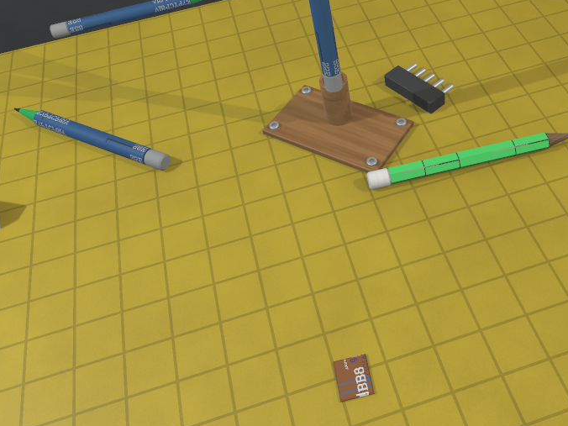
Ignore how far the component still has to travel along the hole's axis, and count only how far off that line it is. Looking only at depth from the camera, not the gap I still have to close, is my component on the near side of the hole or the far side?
It's on the near side.
